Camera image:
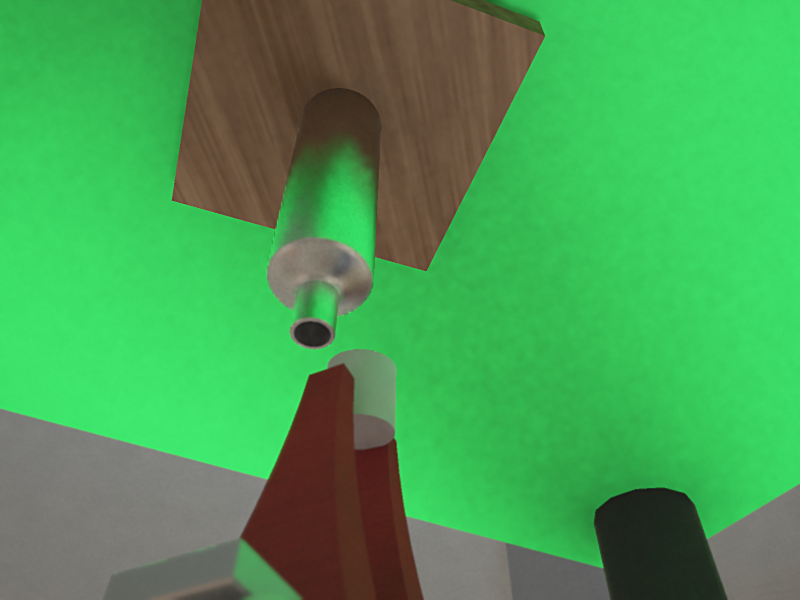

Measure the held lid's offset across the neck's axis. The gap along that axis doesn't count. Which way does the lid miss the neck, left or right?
right
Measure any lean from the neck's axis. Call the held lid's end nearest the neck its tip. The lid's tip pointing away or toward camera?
toward
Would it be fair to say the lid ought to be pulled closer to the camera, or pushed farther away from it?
pulled
